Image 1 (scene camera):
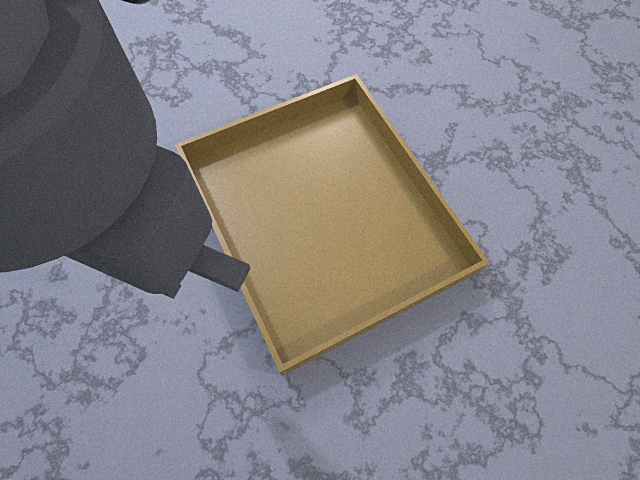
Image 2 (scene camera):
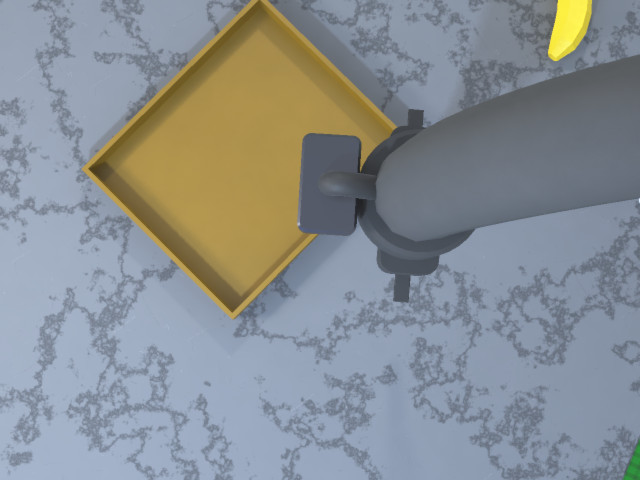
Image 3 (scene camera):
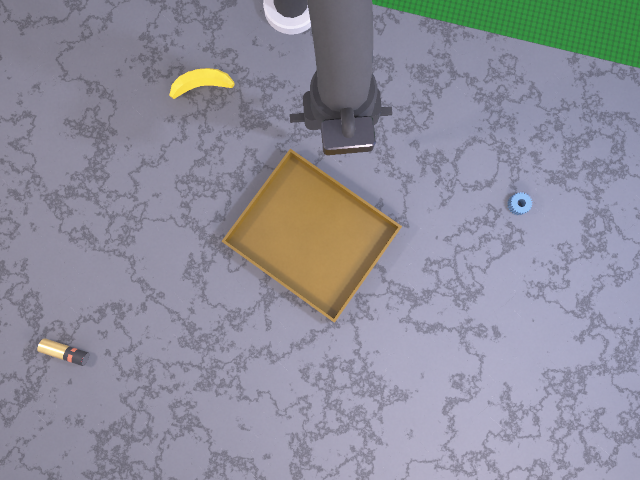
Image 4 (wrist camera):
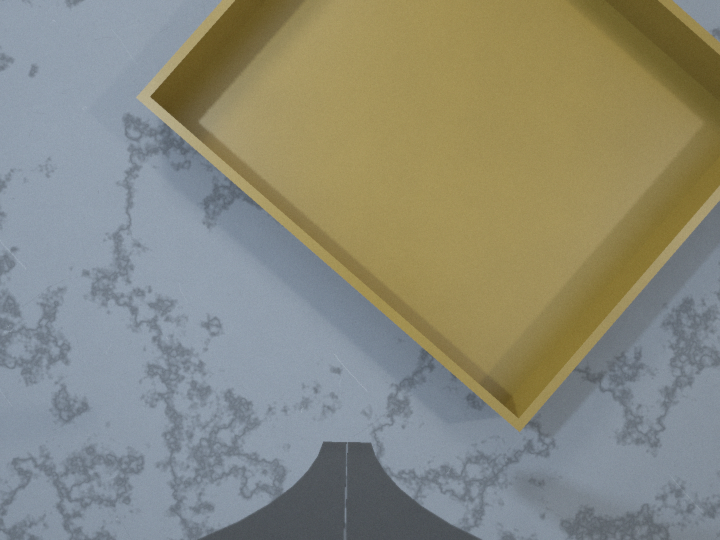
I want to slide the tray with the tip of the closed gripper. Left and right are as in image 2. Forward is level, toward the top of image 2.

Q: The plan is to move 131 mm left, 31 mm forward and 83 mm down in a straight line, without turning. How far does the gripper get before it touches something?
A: All the way
